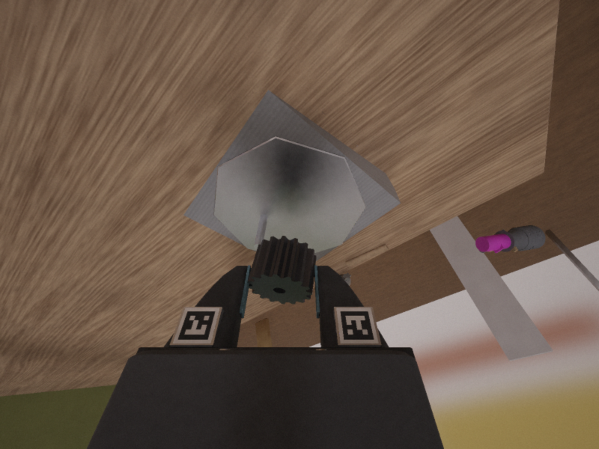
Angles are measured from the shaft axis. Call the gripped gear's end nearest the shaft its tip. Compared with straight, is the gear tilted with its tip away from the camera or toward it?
It's tilted with its tip toward the camera.
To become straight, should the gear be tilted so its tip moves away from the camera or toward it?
It should be tilted so its tip moves away from the camera.
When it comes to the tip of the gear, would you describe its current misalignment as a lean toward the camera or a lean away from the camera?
Toward
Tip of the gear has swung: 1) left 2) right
2
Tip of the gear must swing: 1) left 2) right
1
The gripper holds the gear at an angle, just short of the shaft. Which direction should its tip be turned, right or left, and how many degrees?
Left, 5 degrees
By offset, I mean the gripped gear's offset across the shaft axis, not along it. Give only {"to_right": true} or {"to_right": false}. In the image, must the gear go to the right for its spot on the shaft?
{"to_right": false}
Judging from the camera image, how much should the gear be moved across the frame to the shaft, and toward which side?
17 mm toward the left
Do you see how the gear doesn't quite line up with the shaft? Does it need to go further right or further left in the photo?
It needs to go further left.
